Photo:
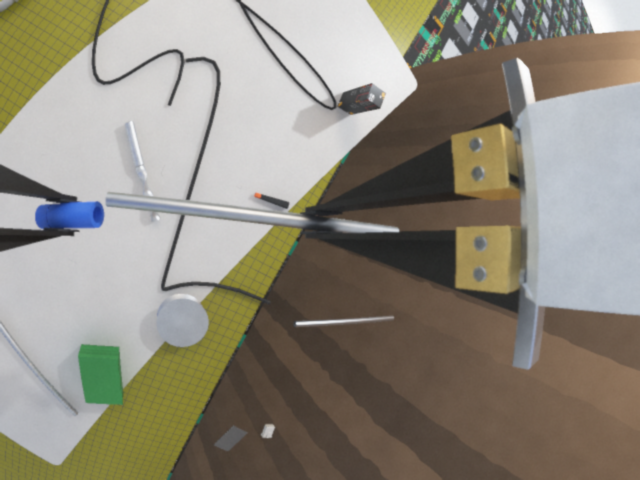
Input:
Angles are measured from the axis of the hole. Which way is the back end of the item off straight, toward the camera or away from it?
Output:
Away from the camera, by 12°.
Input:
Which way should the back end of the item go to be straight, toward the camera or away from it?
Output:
Toward the camera, by 12°.
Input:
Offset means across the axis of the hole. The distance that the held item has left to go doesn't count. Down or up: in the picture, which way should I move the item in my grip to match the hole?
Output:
down
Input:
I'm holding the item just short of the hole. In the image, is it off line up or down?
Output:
up
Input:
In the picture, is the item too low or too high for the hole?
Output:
It's too high in the picture.
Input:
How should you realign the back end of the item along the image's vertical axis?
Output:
Tilt it up
